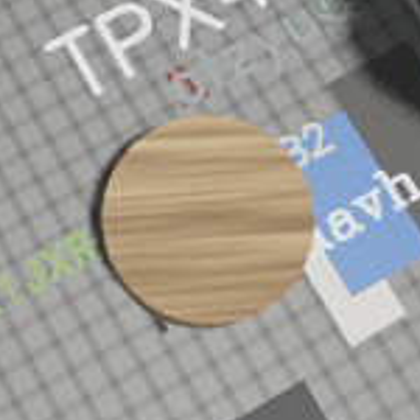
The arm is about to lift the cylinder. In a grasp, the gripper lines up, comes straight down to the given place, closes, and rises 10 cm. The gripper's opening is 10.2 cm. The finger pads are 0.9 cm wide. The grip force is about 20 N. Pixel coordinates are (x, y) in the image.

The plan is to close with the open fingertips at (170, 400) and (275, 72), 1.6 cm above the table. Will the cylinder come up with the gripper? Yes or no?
Yes
